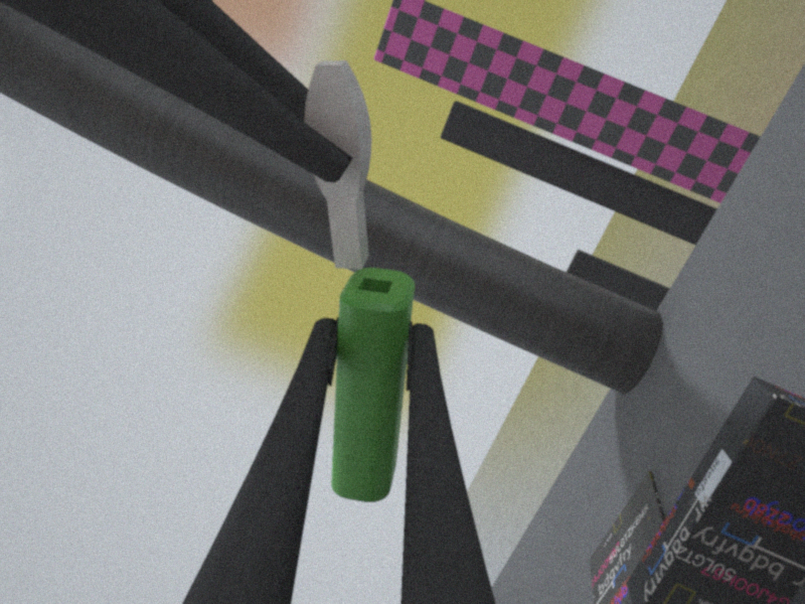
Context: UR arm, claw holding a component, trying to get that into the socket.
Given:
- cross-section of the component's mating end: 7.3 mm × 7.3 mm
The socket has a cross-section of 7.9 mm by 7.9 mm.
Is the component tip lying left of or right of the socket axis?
Left

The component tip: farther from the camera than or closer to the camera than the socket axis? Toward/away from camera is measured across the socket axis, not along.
Farther

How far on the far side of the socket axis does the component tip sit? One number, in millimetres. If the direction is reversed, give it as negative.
6

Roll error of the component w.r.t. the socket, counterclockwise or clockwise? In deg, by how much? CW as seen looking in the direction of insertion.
3° clockwise

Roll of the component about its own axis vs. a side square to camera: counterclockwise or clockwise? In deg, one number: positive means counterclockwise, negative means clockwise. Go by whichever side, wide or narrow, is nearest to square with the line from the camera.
-18

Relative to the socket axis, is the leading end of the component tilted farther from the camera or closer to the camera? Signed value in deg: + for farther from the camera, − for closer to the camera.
6

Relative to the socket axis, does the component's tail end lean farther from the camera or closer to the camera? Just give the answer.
Closer
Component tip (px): (352, 262)
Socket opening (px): (375, 285)
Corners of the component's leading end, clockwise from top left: (343, 255), (368, 256), (362, 269), (335, 268)
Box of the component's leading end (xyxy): [335, 255, 368, 269]
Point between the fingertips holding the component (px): (352, 163)
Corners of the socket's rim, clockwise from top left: (363, 277), (392, 281), (387, 293), (357, 289)
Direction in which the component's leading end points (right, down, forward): [0.05, 0.85, 0.53]
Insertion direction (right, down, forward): [-0.08, 0.90, 0.43]
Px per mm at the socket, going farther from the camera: 1.6
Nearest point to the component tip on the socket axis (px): (376, 273)
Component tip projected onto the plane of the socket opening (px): (351, 273)
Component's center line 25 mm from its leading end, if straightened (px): (357, 170)
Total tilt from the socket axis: 10°
